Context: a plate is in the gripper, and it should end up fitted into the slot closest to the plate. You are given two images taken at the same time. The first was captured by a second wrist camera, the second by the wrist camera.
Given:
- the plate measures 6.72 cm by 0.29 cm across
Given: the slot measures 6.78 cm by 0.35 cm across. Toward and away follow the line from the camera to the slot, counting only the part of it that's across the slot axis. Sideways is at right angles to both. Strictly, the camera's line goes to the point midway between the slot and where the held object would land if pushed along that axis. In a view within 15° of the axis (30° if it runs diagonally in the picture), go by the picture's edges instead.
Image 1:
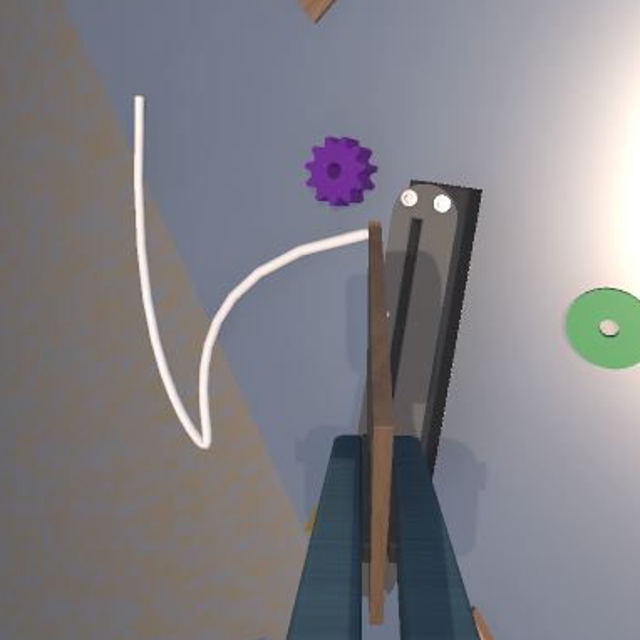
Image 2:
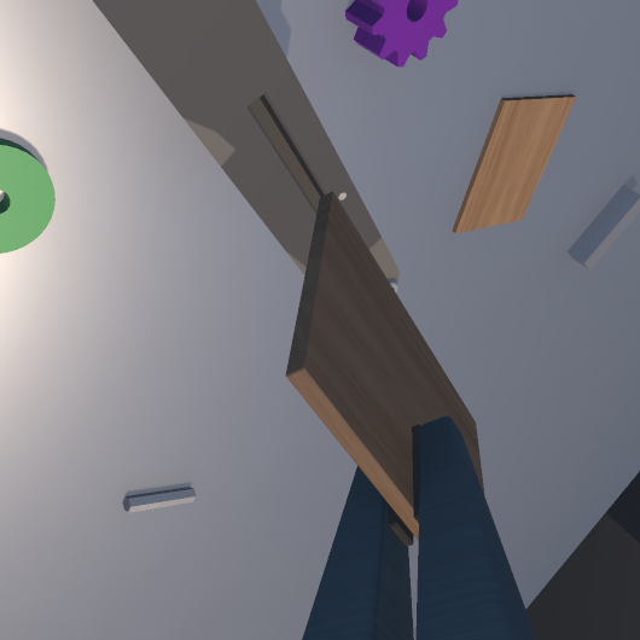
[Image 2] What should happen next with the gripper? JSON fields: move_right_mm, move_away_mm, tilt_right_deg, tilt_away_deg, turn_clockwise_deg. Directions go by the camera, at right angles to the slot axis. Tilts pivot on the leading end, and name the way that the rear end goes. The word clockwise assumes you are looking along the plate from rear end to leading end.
{"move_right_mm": -0.4, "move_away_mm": -6.2, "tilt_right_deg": 18, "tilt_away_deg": 29, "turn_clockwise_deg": 4}
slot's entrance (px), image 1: (400, 317)
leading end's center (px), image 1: (372, 325)
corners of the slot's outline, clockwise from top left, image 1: (411, 218), (421, 219), (390, 413), (380, 410)
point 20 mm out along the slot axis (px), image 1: (386, 332)
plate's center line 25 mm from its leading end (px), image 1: (375, 403)
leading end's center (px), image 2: (407, 323)
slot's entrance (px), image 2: (324, 208)
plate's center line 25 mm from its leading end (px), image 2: (408, 397)
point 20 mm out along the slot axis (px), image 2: (363, 264)
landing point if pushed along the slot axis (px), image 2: (335, 222)
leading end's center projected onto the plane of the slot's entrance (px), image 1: (401, 299)
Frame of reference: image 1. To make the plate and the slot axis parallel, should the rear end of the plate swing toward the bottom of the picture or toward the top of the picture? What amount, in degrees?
29.1 degrees up
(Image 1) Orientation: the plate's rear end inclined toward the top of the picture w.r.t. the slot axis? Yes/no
no
